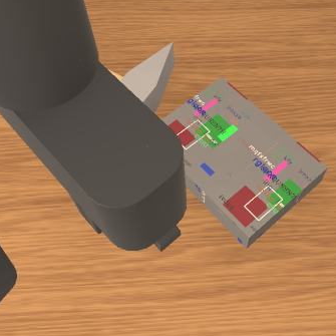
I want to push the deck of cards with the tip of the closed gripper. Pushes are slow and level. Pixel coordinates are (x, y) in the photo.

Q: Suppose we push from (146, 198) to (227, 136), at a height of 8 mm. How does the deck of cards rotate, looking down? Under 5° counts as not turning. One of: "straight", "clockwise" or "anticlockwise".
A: clockwise
